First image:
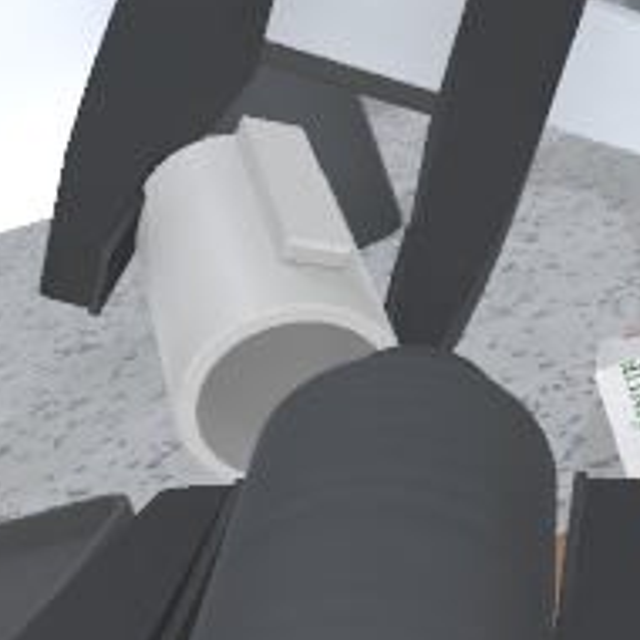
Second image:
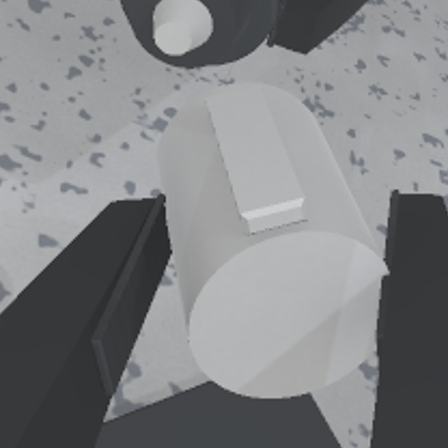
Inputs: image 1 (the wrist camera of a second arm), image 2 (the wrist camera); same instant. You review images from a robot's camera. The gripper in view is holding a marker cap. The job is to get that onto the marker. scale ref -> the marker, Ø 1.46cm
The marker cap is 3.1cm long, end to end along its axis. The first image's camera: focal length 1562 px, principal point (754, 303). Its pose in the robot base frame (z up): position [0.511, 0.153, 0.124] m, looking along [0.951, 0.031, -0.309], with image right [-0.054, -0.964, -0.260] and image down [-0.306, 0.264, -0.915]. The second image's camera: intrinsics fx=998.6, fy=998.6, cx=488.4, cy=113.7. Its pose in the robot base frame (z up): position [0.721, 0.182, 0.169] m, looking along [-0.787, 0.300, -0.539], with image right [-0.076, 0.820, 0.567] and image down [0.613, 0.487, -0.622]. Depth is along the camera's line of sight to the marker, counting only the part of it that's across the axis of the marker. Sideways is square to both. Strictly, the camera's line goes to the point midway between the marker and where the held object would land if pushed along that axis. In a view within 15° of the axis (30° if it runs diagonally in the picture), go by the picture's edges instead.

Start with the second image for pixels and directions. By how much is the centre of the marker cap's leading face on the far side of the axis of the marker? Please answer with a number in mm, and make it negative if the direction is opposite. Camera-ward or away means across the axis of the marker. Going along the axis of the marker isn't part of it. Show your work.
The second image: leading end at (241, 154), marker at (172, 39)
The first image: leading end at (296, 402), marker at (423, 387)
Let g be the gap along the axis, d the offset away from the second image's camera, and s the offset to the right in the second image
s ≈ 12.7 mm
In the second image it looks 8.0 mm out along the axis: 0.49 g + 0.87 d - 0.09 s = 8.0
In the first image it looks -2.8 mm out along the axis: 0.52 g - 0.8 d - 0.32 s = -2.8
Solving: g = 10.0 mm, d = 4.9 mm
Answer: 4.9
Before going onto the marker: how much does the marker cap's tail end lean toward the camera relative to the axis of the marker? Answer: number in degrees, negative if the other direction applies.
10
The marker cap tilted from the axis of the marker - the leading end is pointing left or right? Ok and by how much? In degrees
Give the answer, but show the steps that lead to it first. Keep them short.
Leading end at (241, 154)
30 mm back along its center line: (293, 312)
If it were straight, that would be at (179, 328)
The difference has a component of 97.1 px right
At about 10.92 px/mm, that's 97.1 / 10.92 = 8.9 mm
Its tail end leans asin(8.9 / 30) = 17° that way, so its leading end points left
Answer: 17° left
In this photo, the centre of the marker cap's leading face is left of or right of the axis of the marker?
right
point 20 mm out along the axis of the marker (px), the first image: (443, 270)
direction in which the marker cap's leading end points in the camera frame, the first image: [0.41, 0.53, -0.74]
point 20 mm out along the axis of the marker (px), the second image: (124, 121)
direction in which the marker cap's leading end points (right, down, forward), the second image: [-0.36, -0.46, 0.81]
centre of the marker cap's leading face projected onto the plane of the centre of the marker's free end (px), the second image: (256, 113)
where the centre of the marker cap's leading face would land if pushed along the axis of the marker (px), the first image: (276, 468)
